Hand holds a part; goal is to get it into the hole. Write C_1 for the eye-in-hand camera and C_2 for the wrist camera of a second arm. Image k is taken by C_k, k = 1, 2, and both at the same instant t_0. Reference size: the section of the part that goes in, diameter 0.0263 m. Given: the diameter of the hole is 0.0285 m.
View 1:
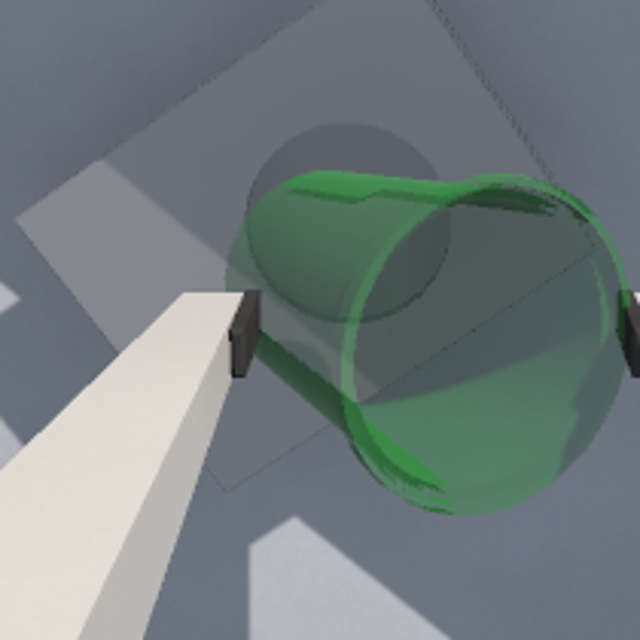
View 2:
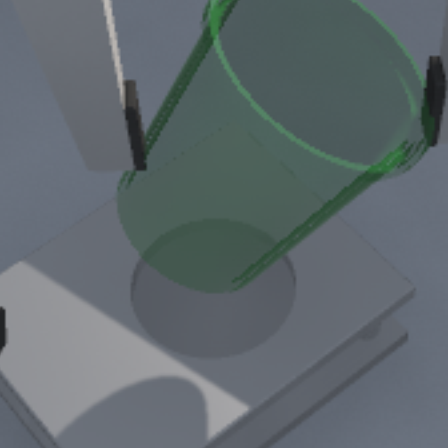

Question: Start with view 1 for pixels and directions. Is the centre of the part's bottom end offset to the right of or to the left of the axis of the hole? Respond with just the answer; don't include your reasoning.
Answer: left
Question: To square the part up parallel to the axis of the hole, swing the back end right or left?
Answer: left
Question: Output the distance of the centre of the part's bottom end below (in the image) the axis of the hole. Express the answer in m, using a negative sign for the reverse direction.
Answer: 0.0017
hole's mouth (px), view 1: (348, 225)
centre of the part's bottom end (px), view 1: (322, 275)
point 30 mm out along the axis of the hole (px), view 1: (333, 278)
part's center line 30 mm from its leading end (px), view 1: (450, 330)
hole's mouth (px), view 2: (213, 285)
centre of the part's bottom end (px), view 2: (193, 220)
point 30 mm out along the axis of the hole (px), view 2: (201, 178)
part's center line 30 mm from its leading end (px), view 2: (293, 102)
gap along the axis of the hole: 0.0218 m
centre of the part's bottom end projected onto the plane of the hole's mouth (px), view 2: (202, 295)
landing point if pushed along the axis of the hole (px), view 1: (334, 237)
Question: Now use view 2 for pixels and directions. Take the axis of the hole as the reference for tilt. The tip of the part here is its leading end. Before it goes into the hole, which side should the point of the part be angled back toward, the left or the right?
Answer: It should be angled back toward the right.
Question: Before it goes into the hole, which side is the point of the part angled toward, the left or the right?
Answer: It's angled toward the left.
